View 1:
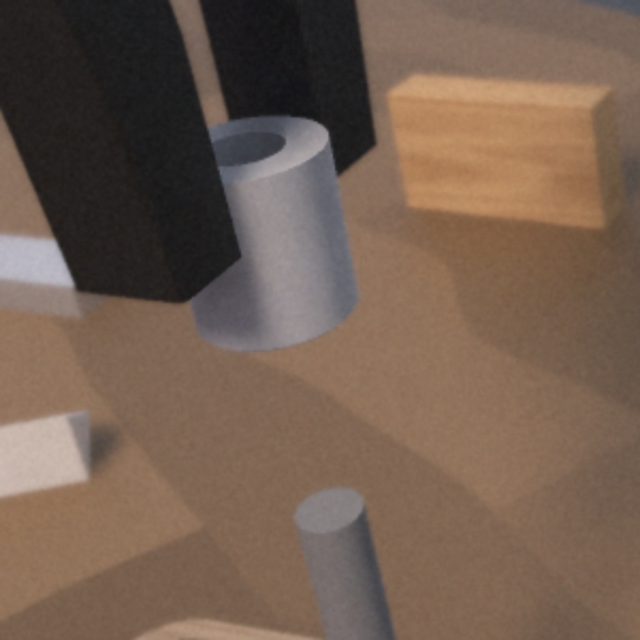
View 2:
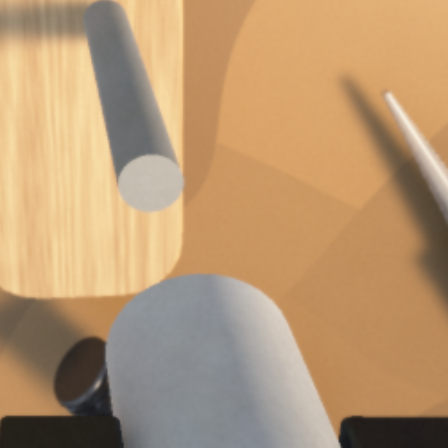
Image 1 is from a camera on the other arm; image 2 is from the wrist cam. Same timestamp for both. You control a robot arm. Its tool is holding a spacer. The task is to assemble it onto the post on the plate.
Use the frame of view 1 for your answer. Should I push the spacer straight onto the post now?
Yes. It's lined up and straight, so slide it straight on.
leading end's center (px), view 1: [278, 310]
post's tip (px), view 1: [329, 509]
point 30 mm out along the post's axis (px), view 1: [272, 283]
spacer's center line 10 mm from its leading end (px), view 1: [259, 225]
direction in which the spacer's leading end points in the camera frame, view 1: [0.08, 0.89, 0.46]
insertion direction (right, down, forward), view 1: [0.10, 0.88, 0.46]
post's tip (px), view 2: [150, 183]
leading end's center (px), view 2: [197, 350]
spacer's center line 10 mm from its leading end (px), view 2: [223, 443]
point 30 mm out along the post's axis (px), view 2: [204, 378]
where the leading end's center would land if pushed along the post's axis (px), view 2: [151, 183]
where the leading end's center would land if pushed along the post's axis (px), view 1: [329, 510]
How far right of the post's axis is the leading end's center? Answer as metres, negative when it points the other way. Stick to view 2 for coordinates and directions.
0.000
